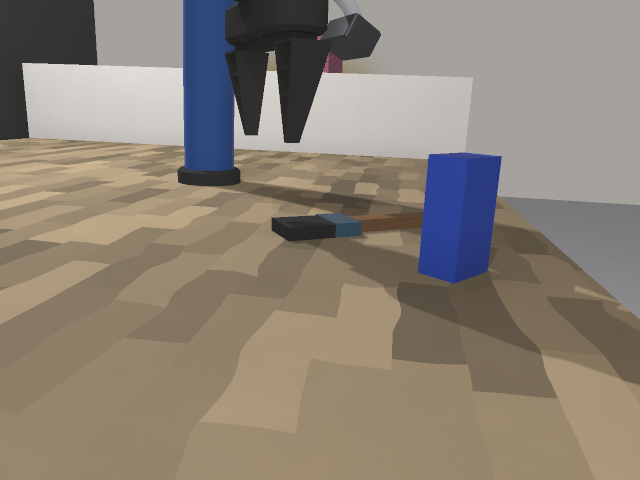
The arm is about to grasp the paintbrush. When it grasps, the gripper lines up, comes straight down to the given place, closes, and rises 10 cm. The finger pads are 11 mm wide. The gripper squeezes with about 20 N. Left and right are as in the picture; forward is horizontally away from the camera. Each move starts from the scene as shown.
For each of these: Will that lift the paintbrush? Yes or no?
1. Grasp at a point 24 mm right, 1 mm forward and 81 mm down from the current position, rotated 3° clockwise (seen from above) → Yes
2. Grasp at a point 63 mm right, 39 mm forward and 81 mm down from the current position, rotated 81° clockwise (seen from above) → No
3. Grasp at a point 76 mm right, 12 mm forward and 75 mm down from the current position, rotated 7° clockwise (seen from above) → Yes
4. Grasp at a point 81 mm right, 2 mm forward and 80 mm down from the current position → No
